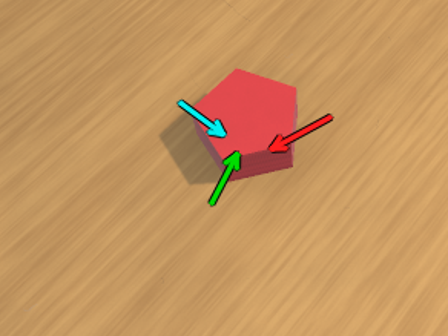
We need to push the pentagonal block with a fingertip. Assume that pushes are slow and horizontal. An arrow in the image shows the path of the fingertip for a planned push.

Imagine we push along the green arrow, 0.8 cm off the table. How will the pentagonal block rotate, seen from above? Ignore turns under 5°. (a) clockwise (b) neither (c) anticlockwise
b
